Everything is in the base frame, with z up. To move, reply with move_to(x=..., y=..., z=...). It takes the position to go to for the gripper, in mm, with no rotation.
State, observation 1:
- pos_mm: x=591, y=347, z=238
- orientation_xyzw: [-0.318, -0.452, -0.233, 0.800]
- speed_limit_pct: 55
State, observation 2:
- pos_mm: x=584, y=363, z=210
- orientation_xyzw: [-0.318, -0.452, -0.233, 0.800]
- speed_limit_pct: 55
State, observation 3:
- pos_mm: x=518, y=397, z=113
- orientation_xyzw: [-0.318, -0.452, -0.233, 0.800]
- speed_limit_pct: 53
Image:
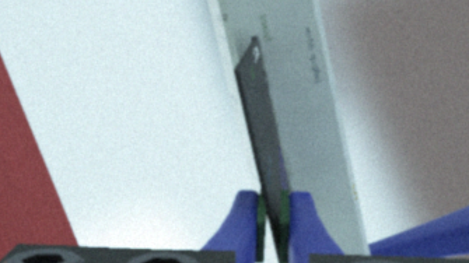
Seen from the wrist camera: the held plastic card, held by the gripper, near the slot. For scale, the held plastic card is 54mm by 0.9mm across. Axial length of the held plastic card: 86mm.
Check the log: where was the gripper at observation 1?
x=591, y=347, z=238
